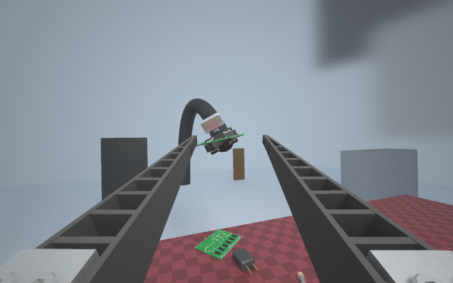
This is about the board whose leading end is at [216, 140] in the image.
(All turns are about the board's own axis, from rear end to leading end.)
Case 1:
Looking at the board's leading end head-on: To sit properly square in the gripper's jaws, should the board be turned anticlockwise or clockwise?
Anticlockwise
